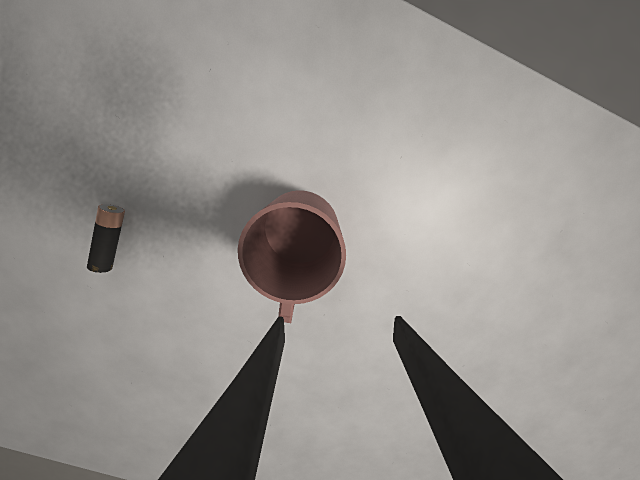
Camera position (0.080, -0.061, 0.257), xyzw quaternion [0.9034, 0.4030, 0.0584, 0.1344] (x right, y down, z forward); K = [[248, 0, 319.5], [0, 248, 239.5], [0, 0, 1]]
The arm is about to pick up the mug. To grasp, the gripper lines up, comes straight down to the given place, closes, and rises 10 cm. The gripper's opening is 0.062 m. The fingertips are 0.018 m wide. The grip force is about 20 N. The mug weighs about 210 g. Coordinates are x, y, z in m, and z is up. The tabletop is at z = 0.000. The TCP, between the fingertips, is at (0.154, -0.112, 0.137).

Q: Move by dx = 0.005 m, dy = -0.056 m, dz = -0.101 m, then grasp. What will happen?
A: It's held firmly, and lifts cleanly.

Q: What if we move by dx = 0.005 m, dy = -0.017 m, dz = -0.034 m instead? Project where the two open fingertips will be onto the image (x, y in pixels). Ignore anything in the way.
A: (279, 316) and (366, 316)

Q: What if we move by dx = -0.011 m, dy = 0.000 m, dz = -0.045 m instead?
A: (282, 280) and (367, 279)

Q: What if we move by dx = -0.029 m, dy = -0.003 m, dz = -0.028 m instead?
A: (257, 276) and (351, 275)

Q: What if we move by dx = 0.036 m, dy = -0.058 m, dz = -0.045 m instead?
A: (271, 362) and (347, 361)
